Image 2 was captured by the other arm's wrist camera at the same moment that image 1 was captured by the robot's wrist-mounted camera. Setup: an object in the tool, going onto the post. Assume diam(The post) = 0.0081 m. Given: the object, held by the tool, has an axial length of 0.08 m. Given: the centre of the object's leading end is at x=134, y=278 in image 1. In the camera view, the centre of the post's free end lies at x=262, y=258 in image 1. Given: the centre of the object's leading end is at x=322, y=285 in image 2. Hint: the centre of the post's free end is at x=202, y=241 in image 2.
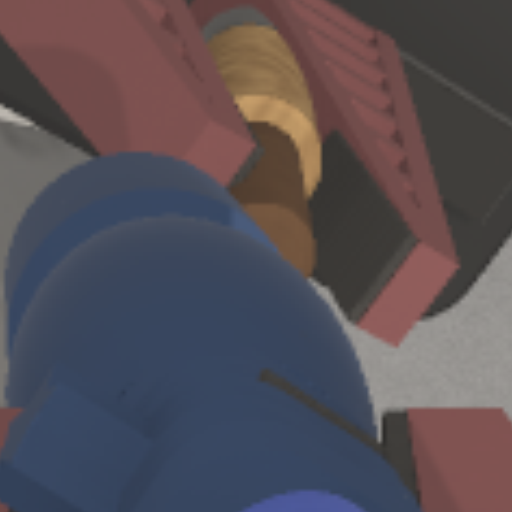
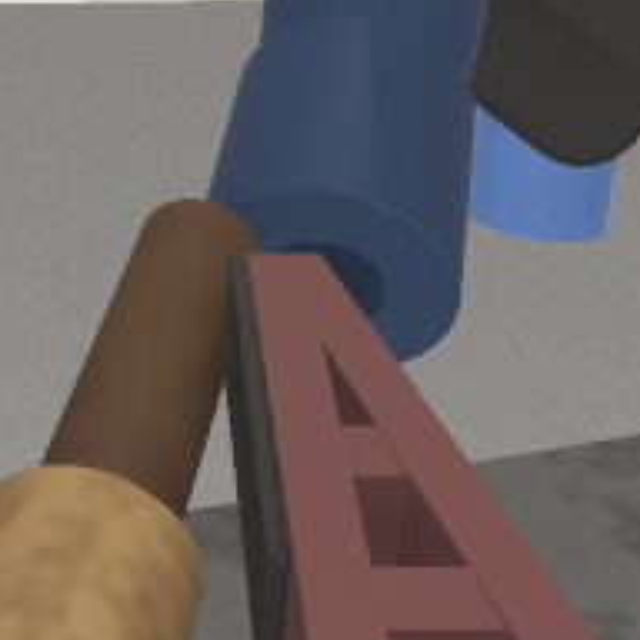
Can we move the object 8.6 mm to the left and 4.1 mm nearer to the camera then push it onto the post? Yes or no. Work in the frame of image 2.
No. Tilt the object's tail end 3 degrees to the right and 10 degrees further from the camera, pivoting on its leading end. Then make that move, and push it straight on.
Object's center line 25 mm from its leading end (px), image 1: x=164, y=357
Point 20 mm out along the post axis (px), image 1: x=269, y=356
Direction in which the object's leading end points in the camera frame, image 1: [-0.12, -0.07, 0.99]
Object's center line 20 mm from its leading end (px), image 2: x=355, y=101
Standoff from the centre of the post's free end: 4.5 mm
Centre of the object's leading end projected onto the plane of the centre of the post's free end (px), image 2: x=312, y=326
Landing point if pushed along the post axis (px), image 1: x=136, y=259
